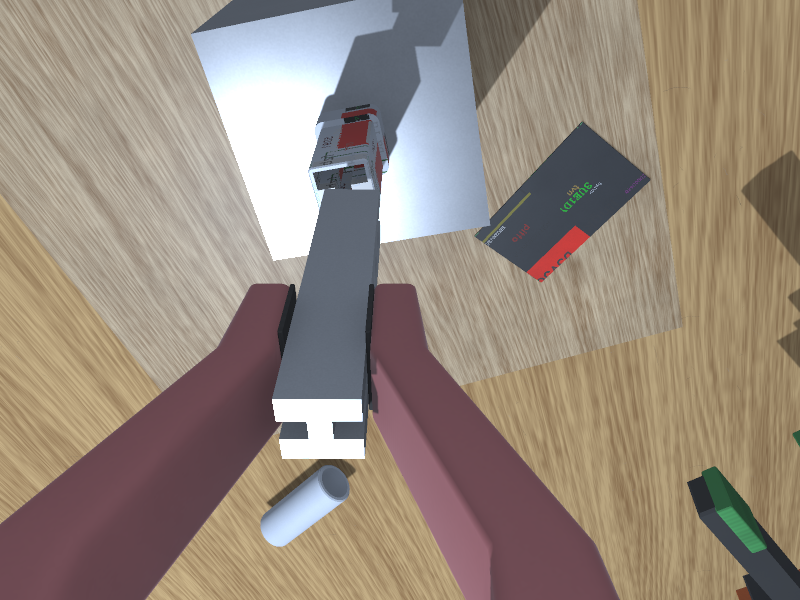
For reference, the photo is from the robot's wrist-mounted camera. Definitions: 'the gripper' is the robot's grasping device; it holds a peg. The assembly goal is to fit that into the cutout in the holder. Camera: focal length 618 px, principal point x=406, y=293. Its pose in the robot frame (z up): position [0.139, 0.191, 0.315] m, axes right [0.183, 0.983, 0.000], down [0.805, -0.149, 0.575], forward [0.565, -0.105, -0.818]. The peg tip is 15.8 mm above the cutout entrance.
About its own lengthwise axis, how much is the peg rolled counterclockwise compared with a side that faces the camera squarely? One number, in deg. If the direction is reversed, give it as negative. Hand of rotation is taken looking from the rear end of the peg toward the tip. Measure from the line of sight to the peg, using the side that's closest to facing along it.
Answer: 10
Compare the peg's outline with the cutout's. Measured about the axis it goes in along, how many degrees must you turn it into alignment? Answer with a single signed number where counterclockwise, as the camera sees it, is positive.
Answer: +11 degrees
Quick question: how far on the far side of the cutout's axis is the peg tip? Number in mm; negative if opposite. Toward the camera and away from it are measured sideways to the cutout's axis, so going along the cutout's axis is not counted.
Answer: -1.9
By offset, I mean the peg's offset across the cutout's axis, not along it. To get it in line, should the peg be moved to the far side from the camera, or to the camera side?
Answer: To the far side from the camera, 1.9 mm.
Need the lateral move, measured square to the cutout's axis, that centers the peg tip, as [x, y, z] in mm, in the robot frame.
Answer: [0.5, -3.9, 0.0]
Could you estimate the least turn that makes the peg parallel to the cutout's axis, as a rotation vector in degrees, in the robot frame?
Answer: [0, 0, 0]
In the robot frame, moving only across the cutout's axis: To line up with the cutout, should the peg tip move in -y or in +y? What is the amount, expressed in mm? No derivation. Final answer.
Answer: 3.9 mm -y
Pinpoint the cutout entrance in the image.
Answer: x=344, y=191
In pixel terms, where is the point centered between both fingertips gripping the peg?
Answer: x=335, y=323
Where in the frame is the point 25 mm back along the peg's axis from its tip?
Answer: x=345, y=263
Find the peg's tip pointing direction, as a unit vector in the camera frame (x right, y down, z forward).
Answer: [0.00, -0.57, 0.82]
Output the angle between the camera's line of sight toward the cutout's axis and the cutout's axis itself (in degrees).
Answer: 26
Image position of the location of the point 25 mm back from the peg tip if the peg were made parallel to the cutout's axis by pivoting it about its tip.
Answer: x=345, y=263
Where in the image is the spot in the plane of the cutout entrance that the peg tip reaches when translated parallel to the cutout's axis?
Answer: x=357, y=188
